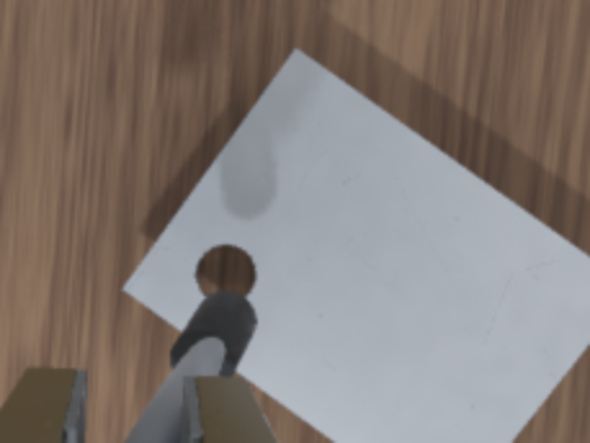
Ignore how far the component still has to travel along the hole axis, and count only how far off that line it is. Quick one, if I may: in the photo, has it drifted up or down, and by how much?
Down, 5.3 mm
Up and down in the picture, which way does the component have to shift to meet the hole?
Up
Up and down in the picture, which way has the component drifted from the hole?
Down
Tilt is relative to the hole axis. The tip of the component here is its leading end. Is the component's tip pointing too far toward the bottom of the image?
No
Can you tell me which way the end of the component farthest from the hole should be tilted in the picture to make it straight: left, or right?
Right
